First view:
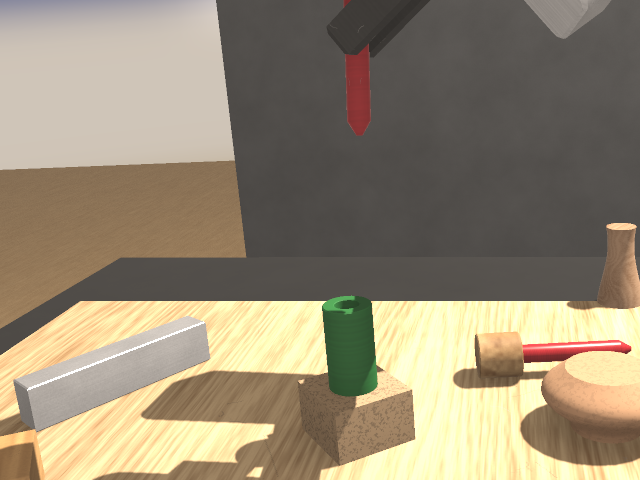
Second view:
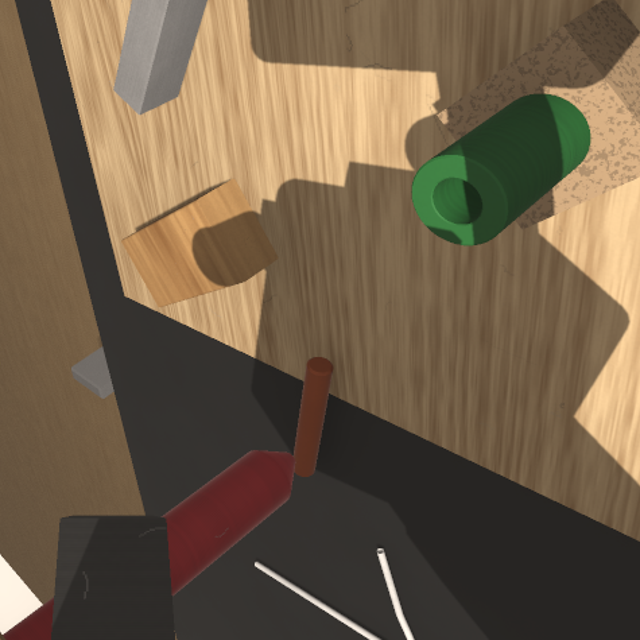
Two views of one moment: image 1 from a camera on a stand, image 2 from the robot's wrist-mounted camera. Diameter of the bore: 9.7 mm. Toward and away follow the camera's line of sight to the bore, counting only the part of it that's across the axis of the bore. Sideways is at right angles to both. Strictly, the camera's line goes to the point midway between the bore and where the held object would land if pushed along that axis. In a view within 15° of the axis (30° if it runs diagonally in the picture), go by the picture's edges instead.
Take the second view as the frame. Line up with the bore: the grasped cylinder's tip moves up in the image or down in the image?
Up

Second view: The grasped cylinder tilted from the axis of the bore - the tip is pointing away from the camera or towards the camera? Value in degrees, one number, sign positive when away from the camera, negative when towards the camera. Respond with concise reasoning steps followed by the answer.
Tip at (289, 459)
20 mm back along its center line: (189, 537)
If it were straight, that would be at (189, 548)
The difference has a component of 6.0 px towards the camera
At about 2.69 px/mm, that's 6.0 / 2.69 = 2.2 mm
Its rear end leans asin(2.2 / 20) = 6° that way, so its tip points away from the camera
=> 6

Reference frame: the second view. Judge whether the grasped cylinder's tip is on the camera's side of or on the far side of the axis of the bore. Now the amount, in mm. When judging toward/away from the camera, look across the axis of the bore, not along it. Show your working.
The second view: tip at (289, 459), bore at (456, 202)
The first view: tip at (359, 135), bore at (346, 304)
Let g be the gap along the axis, d the offset away from the second view's camera, and s the offset downward in the second view
s ≈ 14.2 mm
In the second view it looks 38.9 mm out along the axis: 0.62 g + 0.78 d - 0.06 s = 38.9
In the first view it looks 56.6 mm out along the axis: 0.94 g - 0.22 d - 0.27 s = 56.6
Solving: g = 64.3 mm, d = -0.1 mm
=> 0.1 mm to the camera's side

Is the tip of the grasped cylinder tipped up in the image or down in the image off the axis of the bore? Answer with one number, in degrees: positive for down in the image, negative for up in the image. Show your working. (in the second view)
Tip at (289, 459)
20 mm back along its center line: (189, 537)
If it were straight, that would be at (189, 548)
The difference has a component of 9.8 px up in the image
At about 8.27 px/mm, that's 9.8 / 8.27 = 1.2 mm
Its rear end leans asin(1.2 / 20) = 3° that way, so its tip points down in the image
=> 3

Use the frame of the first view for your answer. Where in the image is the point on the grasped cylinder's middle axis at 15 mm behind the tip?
(358, 90)

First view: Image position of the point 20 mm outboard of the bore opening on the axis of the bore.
(342, 253)

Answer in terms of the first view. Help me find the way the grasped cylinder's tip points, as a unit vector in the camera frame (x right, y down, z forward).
[0.04, 0.99, 0.16]

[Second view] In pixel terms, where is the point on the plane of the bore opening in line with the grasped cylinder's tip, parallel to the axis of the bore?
(514, 256)

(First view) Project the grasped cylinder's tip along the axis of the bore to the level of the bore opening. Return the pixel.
(372, 312)

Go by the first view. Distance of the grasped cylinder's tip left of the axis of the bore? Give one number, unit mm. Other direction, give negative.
-9.2

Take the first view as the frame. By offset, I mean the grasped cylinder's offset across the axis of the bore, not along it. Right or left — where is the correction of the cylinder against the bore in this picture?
Left
